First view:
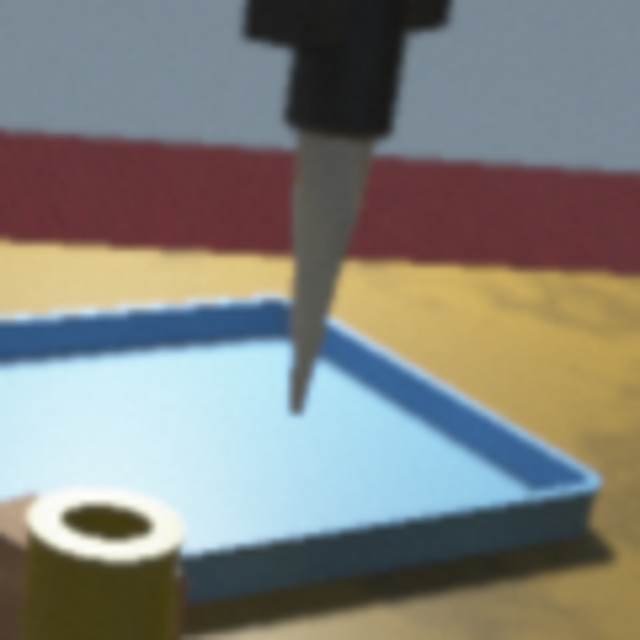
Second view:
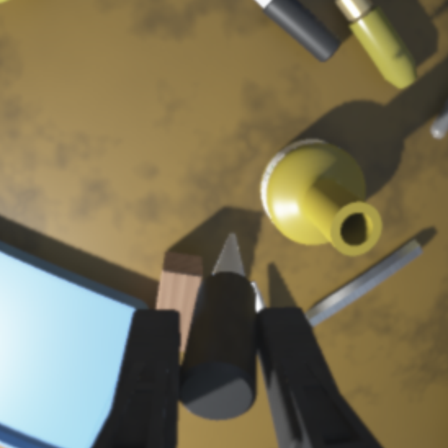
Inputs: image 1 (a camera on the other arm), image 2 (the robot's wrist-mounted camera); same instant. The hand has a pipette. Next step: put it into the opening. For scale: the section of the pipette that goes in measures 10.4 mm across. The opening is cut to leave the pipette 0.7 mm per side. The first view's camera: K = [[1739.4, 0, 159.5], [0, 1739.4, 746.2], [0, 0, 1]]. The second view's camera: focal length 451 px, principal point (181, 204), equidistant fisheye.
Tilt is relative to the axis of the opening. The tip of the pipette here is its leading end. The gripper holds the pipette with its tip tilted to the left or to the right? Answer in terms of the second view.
The tip is tilted to the right.

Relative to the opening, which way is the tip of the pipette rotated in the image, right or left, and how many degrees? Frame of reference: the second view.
Right, 7 degrees

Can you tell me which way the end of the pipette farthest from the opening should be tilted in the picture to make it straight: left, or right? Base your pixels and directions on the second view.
Right

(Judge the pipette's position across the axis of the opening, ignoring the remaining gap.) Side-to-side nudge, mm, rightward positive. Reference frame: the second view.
42.2 mm

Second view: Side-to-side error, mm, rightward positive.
-42.2 mm

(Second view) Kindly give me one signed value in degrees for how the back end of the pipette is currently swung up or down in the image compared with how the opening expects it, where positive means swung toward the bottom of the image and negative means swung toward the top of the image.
+5°

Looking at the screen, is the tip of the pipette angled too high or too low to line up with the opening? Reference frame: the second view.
Too high

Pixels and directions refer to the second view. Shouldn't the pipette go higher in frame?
Yes
